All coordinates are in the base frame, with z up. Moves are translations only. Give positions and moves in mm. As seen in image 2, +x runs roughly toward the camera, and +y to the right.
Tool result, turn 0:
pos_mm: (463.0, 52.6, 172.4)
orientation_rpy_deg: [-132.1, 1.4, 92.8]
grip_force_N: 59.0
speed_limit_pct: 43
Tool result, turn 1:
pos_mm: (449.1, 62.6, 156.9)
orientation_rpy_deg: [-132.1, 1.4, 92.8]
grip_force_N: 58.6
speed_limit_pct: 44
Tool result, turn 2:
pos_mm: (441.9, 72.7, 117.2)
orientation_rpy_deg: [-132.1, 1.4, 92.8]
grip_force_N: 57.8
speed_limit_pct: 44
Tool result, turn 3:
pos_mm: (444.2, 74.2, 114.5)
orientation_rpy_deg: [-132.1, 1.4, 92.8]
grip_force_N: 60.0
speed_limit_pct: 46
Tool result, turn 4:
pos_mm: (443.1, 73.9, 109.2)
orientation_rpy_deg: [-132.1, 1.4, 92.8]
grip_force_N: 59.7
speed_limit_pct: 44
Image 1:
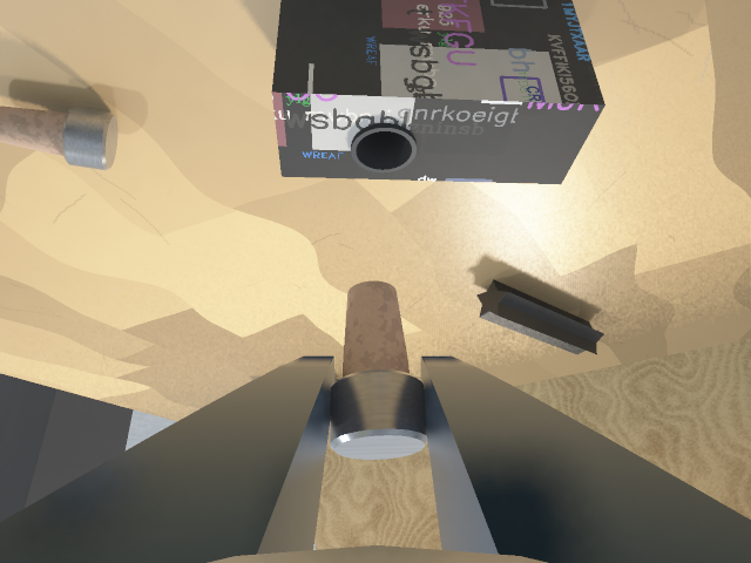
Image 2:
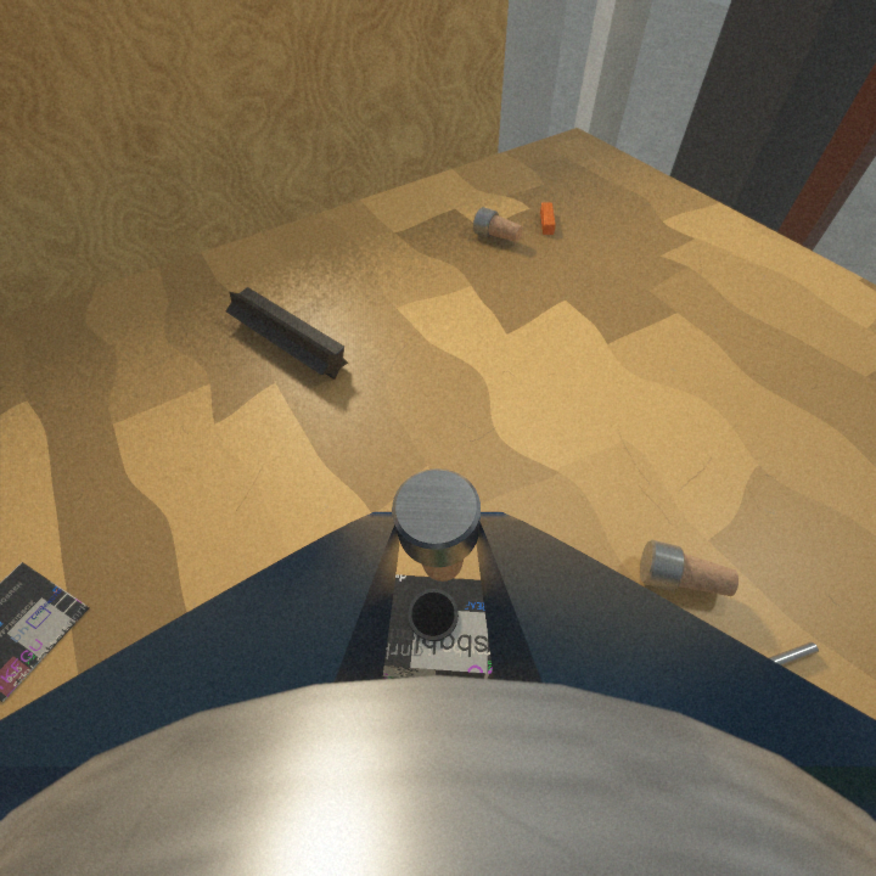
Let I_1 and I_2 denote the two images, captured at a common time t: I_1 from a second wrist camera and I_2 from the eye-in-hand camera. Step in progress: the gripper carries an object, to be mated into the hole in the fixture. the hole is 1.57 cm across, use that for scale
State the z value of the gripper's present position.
109.2
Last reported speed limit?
44%
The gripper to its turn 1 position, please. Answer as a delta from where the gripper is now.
(6.0, -11.3, 47.7)
